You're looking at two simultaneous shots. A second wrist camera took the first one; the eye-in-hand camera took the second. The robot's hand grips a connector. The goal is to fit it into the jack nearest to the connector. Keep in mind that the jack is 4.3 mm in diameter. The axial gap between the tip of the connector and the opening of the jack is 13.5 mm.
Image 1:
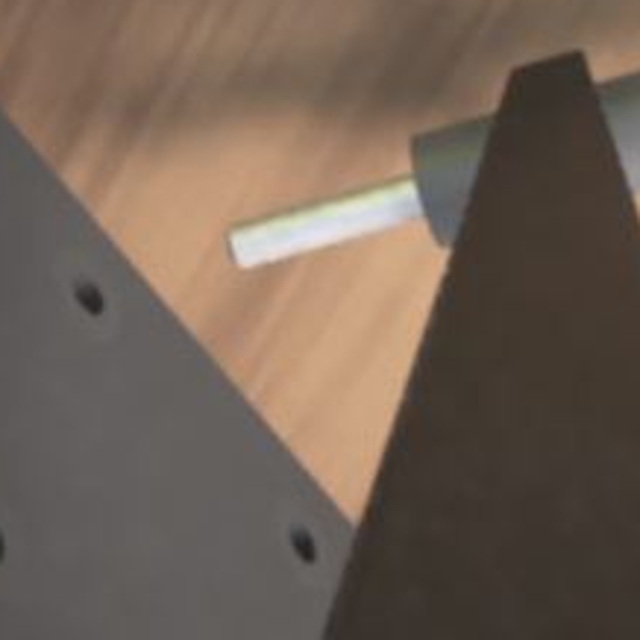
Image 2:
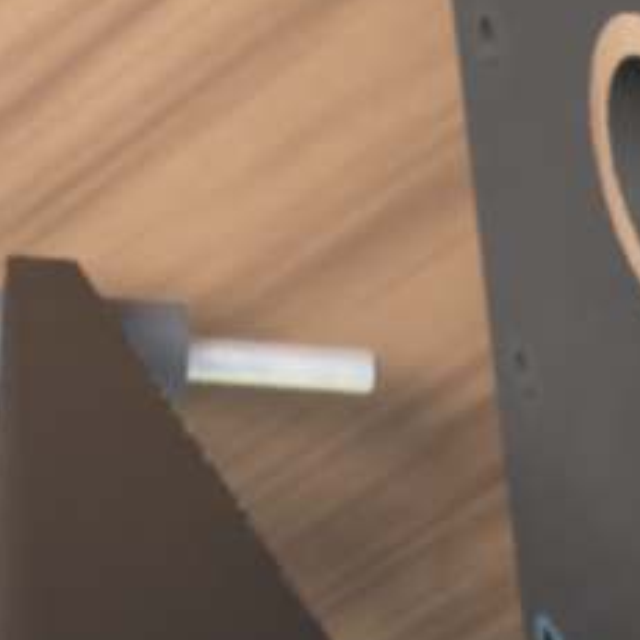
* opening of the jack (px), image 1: [87, 293]
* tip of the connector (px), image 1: [232, 247]
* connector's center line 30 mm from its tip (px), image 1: [560, 154]
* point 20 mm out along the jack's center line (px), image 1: [268, 179]
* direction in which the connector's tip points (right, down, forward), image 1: [-0.95, 0.28, 0.10]
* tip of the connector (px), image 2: [374, 371]
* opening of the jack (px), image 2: [525, 375]
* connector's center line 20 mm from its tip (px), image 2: [156, 356]
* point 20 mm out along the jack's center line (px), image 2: [307, 417]
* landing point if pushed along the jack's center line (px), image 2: [522, 343]
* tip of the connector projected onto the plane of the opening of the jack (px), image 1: [110, 322]
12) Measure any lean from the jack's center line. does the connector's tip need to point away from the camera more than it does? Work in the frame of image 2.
no
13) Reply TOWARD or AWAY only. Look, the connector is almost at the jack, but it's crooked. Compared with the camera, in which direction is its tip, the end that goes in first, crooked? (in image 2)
AWAY
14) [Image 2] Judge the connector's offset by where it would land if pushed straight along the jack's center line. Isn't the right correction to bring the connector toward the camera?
No
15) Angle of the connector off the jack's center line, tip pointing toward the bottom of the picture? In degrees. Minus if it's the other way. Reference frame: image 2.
14
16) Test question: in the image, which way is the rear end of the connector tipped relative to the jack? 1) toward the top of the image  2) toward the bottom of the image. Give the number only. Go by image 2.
1
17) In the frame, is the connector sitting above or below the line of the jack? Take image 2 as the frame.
Above
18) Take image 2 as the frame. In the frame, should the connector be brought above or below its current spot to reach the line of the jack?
Below
